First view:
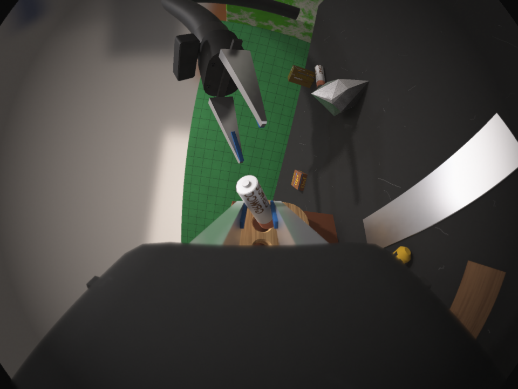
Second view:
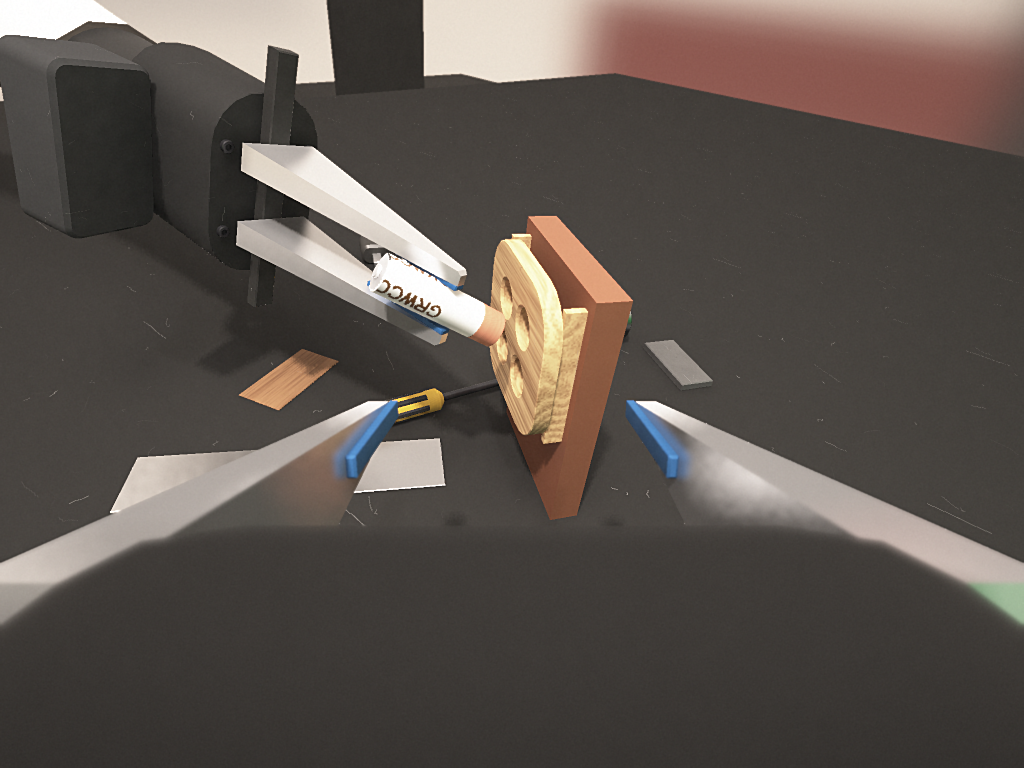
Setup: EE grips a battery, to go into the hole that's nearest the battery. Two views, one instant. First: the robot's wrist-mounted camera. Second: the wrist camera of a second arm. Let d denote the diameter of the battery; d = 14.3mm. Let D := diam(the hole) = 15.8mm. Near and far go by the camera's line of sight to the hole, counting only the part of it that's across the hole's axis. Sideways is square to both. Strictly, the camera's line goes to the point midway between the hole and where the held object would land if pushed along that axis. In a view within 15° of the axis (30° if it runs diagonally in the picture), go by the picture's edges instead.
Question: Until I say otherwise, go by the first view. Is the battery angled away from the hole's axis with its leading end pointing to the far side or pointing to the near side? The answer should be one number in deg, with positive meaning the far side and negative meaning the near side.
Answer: 17

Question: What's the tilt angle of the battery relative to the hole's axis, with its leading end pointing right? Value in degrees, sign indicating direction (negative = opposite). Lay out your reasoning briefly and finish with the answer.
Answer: Leading end at (268, 221)
50 mm back along its center line: (246, 184)
If it were straight, that would be at (292, 183)
The difference has a component of 38.8 px left
At about 1.68 px/mm, that's 38.8 / 1.68 = 23.1 mm
Its rear end leans asin(23.1 / 50) = 28° that way, so its leading end points right
So: 28

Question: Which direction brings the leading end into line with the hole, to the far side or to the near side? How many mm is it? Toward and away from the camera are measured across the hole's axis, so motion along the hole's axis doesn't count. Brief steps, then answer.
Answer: The first view: leading end at (268, 221), hole at (262, 222)
The second view: leading end at (494, 329), hole at (522, 327)
Let g be the gap along the axis, d the offset away from the first view's camera, and s the offset to the right in the first view
s ≈ 3.3 mm
In the first view it looks 3.7 mm out along the axis: 0.51 g + 0.86 d - 0.02 s = 3.7
In the second view it looks 10.9 mm out along the axis: 0.96 g - 0.13 d + 0.26 s = 10.9
Solving: g = 10.2 mm, d = -1.7 mm
So: Far side, 1.7 mm

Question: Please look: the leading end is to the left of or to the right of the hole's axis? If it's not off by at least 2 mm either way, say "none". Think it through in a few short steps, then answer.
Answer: Leading end at (268, 221), hole at (262, 222)
Gap along the axis ≈ 10.2 mm
Pushed straight in, it lands at (264, 226)
Its miss has a component of 3.8 px right
Scale that way ≈ 1.18 px/mm
Offset = 3.8 / 1.18 = 3.2 mm
So: Right
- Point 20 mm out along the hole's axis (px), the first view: (269, 211)
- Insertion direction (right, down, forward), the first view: [-0.26, 0.55, 0.79]
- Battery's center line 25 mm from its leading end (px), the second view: (440, 303)
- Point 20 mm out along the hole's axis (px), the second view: (472, 331)
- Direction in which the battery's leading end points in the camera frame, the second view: [0.76, 0.33, 0.55]
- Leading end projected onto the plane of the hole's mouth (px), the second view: (519, 328)
